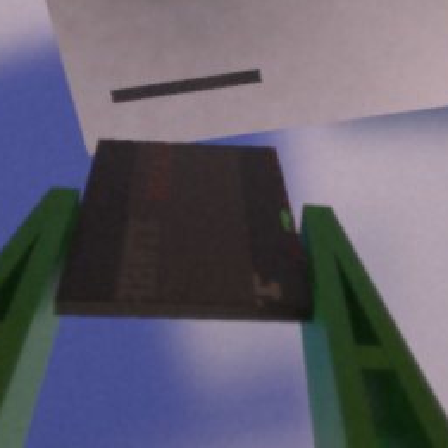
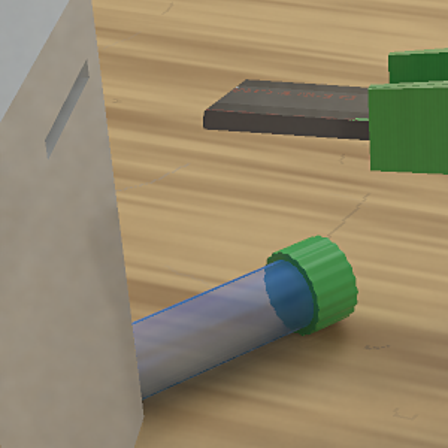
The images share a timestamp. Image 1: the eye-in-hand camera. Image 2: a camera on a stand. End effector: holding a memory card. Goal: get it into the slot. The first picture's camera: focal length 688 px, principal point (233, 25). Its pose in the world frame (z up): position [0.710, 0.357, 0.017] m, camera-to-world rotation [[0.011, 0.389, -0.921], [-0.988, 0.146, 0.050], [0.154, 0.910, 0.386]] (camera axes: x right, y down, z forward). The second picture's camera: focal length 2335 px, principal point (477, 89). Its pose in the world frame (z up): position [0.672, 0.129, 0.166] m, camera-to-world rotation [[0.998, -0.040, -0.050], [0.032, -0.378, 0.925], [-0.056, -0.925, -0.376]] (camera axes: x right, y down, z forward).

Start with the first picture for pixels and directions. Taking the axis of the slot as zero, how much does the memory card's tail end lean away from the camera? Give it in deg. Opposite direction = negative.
-6
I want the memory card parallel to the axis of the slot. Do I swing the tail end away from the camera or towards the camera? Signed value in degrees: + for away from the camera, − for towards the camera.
6
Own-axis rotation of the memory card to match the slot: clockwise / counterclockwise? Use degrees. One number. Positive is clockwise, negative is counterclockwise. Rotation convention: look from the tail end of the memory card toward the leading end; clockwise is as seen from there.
-14
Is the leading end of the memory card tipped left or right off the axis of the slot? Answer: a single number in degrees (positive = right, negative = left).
-2
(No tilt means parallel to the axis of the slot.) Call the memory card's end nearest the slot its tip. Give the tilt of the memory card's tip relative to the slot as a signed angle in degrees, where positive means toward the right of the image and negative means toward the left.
-2°
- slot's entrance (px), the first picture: (185, 86)
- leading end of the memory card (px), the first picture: (187, 149)
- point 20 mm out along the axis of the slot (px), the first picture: (177, 156)
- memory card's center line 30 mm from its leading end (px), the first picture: (186, 297)
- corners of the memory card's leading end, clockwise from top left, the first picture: (98, 137), (275, 146), (274, 160), (98, 151)
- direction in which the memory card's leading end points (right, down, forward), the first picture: [-0.06, -0.30, 0.95]
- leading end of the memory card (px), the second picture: (224, 103)
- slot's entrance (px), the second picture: (68, 107)
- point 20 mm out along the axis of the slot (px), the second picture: (243, 100)
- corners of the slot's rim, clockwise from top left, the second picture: (86, 58), (89, 77), (47, 160), (44, 140)
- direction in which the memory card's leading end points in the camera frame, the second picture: [-0.99, -0.07, 0.08]
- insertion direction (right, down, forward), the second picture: [-1.00, 0.04, 0.05]
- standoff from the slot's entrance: 18.0 mm
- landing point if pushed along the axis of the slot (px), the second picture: (65, 109)
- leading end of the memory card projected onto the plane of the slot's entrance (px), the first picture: (193, 86)
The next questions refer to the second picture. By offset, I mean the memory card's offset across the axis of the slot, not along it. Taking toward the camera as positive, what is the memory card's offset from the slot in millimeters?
1.2 mm
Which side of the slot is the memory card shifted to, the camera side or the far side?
The camera side, 1.2 mm.
